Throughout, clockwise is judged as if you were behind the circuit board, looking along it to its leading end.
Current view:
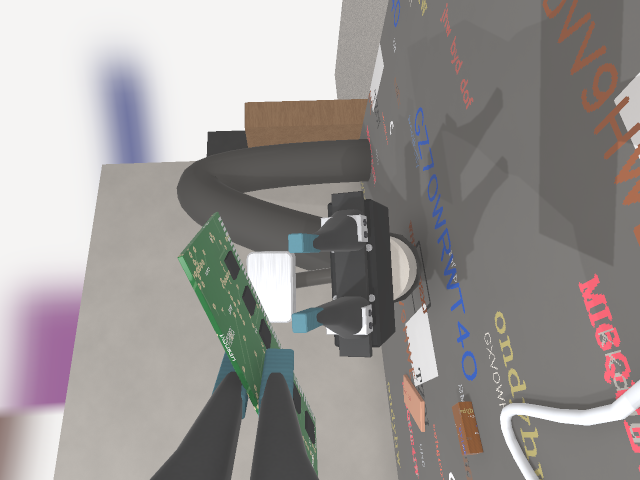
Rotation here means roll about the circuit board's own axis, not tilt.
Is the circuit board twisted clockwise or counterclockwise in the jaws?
Counterclockwise

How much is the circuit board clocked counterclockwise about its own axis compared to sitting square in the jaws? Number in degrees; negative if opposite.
24.5
